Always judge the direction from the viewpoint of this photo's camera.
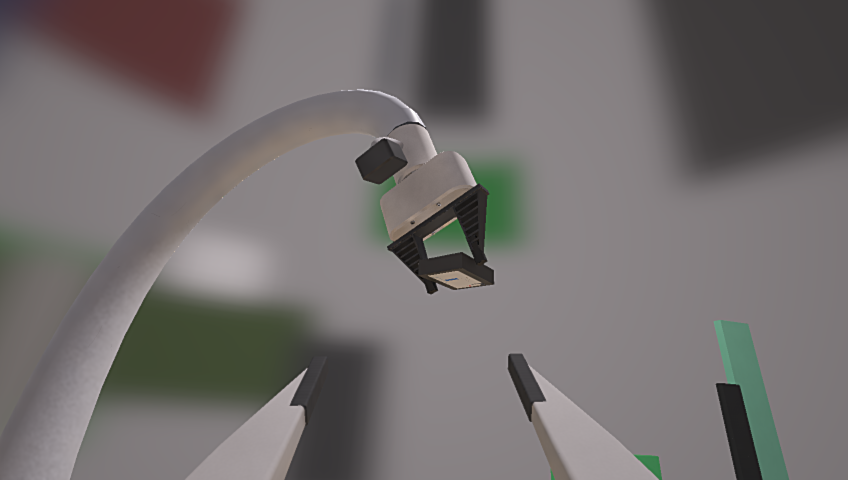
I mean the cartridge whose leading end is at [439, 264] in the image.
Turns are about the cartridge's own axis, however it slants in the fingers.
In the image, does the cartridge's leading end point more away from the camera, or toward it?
Toward
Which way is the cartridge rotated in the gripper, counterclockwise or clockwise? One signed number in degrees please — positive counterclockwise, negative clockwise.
-21
